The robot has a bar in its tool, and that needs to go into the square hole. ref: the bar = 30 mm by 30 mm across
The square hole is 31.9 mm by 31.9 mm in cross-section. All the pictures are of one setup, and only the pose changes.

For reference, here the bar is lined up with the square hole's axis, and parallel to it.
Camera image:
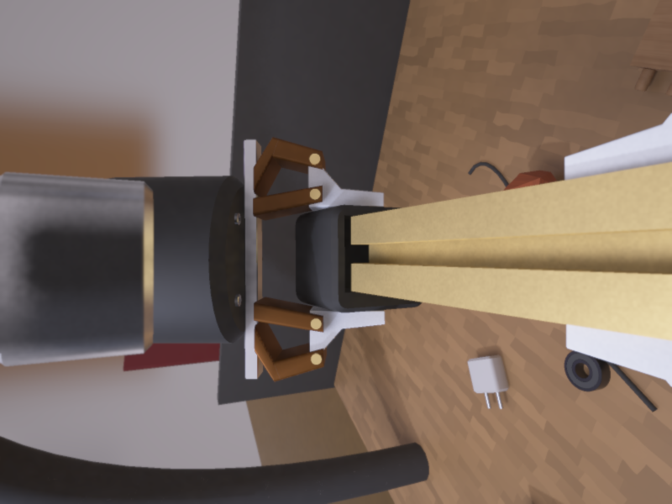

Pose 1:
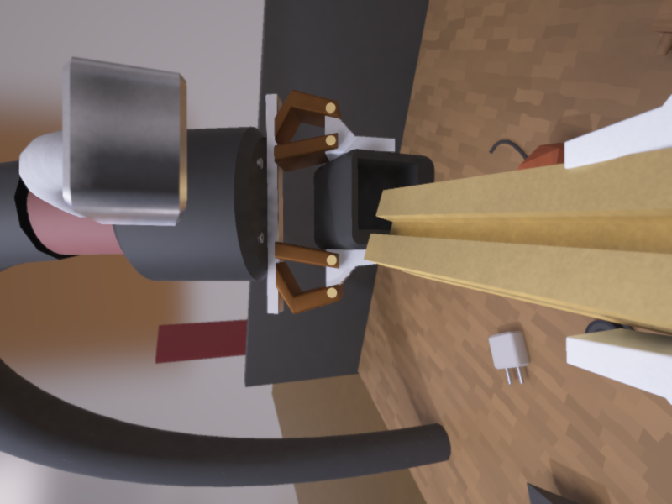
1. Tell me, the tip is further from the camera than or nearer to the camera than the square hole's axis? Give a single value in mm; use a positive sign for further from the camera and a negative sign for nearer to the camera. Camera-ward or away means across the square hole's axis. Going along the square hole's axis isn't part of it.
-4.2
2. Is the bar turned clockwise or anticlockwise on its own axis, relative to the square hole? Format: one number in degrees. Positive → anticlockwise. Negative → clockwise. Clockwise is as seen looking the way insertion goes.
-16
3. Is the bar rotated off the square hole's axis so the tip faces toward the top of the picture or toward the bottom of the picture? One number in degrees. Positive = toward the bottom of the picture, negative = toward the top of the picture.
-4
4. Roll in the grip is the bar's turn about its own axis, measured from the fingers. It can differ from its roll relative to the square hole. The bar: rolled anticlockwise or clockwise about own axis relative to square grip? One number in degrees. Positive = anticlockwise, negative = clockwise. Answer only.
-16
